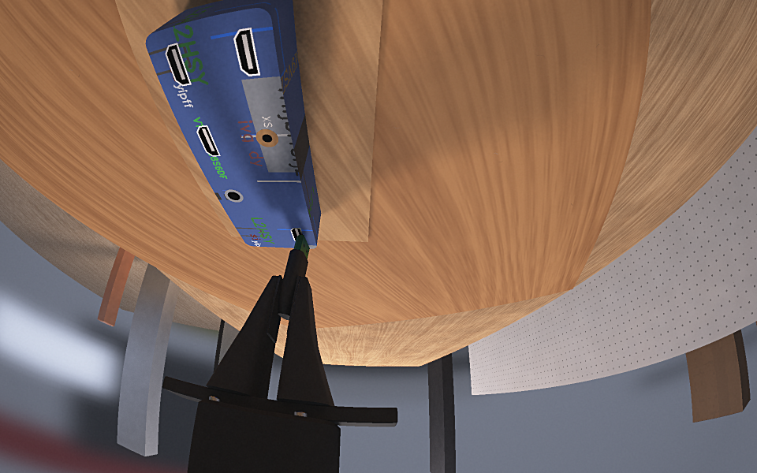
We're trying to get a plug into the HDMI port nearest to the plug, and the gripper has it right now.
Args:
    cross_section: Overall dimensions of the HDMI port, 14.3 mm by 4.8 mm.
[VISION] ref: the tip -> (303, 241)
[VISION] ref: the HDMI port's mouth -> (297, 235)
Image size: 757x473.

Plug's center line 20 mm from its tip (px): (295, 275)
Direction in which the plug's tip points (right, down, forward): [0.08, -0.85, 0.53]
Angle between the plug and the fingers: 12°
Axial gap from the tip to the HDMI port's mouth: 0.3 mm
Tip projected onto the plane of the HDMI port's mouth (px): (303, 240)
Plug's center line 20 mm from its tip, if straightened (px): (298, 275)
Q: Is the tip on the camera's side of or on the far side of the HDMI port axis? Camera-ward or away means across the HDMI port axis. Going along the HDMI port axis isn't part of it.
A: Far side
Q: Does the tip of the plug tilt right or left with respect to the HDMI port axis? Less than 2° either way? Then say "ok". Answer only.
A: Right
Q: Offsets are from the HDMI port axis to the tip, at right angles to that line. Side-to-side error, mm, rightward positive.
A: 3.4 mm
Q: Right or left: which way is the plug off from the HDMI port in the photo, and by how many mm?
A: Right, 3.4 mm
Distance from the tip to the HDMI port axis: 5.6 mm
